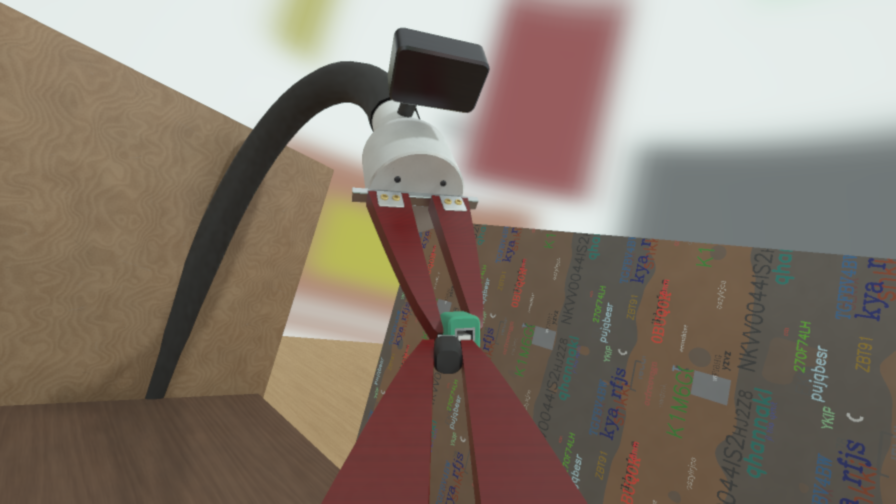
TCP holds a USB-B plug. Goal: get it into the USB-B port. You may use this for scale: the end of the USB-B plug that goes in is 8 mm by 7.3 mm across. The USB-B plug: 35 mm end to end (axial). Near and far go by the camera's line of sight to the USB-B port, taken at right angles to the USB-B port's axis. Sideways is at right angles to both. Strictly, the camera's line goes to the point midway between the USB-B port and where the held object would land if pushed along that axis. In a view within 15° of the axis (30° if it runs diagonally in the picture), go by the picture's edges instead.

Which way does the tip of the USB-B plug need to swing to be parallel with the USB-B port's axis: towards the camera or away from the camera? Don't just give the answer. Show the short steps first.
Tip at (446,342)
30 mm back along its center line: (448,358)
If it were straight, that would be at (471,359)
The difference has a component of 19.4 px towards the camera
At about 2.33 px/mm, that's 19.4 / 2.33 = 8.3 mm
Its tail end leans asin(8.3 / 30) = 16° that way, so its tip points away from the camera
Answer: Towards
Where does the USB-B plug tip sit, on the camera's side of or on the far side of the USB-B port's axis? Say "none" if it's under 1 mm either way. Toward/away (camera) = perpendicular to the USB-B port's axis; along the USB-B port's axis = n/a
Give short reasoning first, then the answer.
Tip at (446,342), USB-B port at (464,338)
Gap along the axis ≈ 1.4 mm
Pushed straight in, it lands at (445,342)
Its miss has a component of 15.0 px towards the camera
Scale that way ≈ 1.91 px/mm
Offset = 15.0 / 1.91 = 7.9 mm
Answer: Camera's side
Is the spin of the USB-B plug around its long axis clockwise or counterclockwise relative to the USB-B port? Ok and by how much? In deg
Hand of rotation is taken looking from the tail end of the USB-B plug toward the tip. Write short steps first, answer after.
Across its tip, its midline runs from (438,342) to (454,342)
Matched to the USB-B port, that would run from (438,342) to (454,342)
So it's rolled about 0°
Answer: 0°
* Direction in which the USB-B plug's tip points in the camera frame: [-0.02, 0.05, 1.00]
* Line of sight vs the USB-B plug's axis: 12°
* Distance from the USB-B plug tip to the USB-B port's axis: 10.1 mm
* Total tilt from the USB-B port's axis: 18°
